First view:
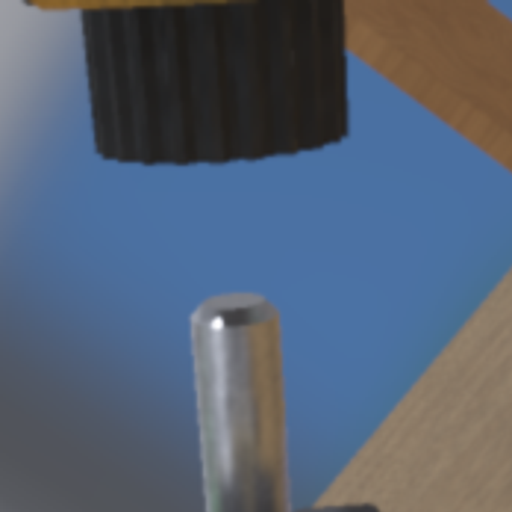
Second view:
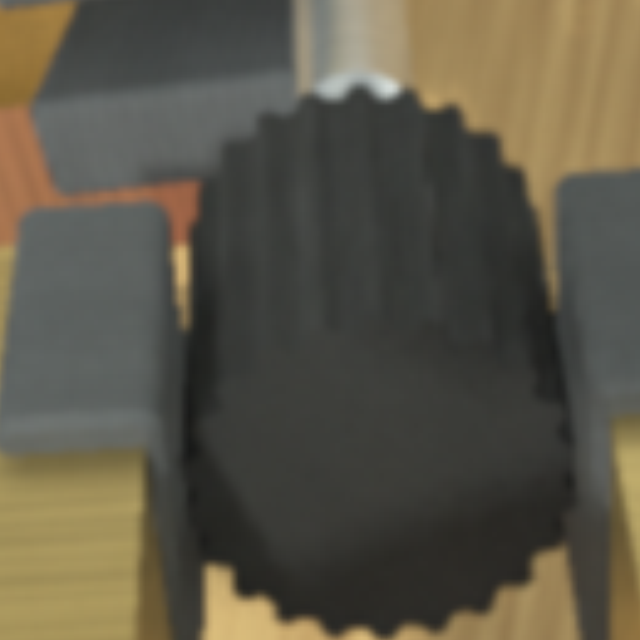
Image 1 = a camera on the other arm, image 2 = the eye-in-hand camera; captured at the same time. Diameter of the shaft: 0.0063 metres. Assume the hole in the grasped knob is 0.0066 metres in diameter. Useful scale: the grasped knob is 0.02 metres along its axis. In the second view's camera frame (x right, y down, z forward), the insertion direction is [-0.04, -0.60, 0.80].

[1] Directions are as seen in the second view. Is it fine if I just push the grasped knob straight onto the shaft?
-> Yes. It's lined up and straight, so slide it straight on.
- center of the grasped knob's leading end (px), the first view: (222, 142)
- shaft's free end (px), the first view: (233, 300)
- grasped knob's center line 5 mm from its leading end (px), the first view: (216, 61)
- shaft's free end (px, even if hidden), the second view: (357, 135)
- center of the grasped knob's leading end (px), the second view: (364, 241)
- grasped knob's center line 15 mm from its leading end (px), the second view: (375, 417)
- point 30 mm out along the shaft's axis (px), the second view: (379, 476)
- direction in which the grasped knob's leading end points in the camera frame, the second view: [-0.04, -0.60, 0.80]
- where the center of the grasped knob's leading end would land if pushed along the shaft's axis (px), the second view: (357, 135)
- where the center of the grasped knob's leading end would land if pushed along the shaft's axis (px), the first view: (233, 300)
